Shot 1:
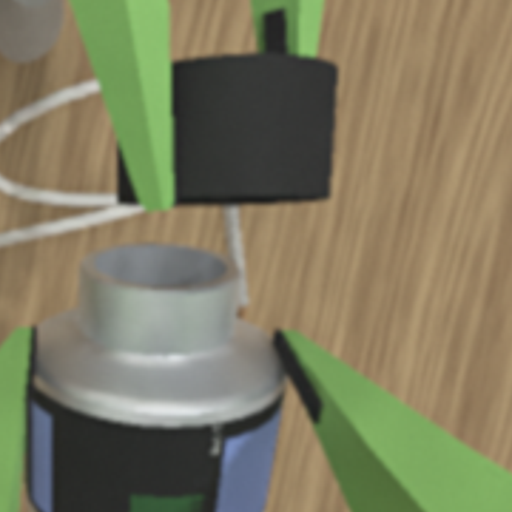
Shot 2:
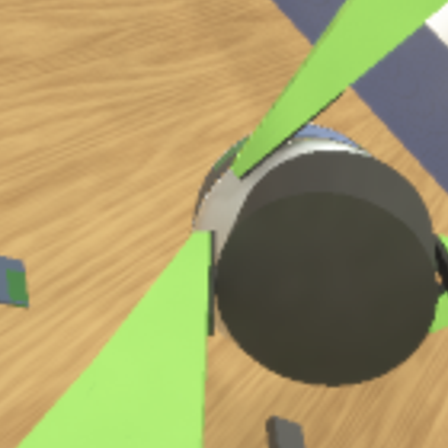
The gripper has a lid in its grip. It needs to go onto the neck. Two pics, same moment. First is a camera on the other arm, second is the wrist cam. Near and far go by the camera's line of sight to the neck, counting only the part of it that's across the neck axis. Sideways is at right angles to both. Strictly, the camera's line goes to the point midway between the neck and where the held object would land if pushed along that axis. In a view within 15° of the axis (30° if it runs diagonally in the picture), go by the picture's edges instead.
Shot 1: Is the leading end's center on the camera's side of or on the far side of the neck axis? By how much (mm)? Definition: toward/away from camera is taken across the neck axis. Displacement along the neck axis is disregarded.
8.8 mm to the camera's side
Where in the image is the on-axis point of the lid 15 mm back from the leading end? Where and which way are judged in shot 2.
(326, 272)
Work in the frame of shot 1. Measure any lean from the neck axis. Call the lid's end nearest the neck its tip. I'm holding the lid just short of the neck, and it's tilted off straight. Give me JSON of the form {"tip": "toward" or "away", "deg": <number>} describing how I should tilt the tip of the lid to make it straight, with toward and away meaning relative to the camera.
{"tip": "away", "deg": 15}
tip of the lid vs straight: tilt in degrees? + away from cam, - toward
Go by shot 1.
-15°
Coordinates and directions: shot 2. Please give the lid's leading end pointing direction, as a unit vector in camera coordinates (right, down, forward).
[0.24, -0.45, 0.86]
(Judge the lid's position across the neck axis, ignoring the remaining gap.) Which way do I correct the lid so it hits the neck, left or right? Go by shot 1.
left
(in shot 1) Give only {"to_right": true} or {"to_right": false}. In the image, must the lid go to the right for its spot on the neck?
{"to_right": false}
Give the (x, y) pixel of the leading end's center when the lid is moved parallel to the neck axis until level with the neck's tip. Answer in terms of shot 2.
(322, 225)
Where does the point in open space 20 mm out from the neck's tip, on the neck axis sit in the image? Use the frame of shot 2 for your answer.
(324, 307)
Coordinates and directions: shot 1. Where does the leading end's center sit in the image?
(219, 202)
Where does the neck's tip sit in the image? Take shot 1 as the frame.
(159, 264)
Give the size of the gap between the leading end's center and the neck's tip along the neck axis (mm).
17.7
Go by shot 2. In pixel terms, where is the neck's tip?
(315, 282)
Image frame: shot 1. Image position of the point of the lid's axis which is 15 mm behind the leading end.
(222, 130)
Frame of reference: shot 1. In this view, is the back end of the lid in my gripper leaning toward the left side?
Yes
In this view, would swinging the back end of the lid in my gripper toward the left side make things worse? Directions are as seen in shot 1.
Yes
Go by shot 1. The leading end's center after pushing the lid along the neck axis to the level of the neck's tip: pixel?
(210, 278)
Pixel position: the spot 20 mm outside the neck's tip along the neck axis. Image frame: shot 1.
(165, 181)
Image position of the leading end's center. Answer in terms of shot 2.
(332, 242)
